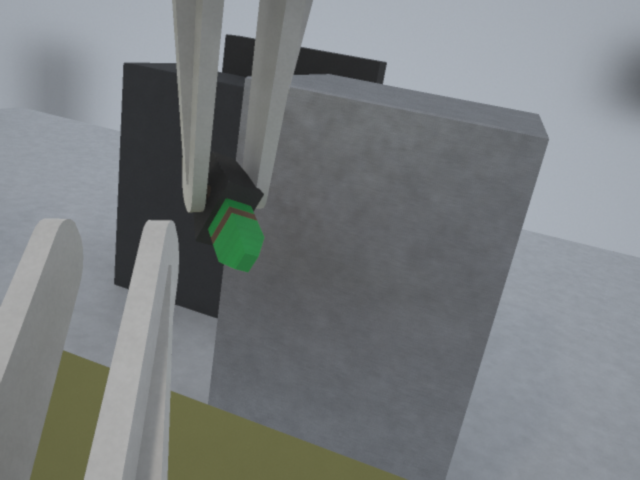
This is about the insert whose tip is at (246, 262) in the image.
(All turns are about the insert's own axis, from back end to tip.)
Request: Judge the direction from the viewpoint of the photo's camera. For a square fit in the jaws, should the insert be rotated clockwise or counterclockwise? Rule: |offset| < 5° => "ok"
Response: Counterclockwise
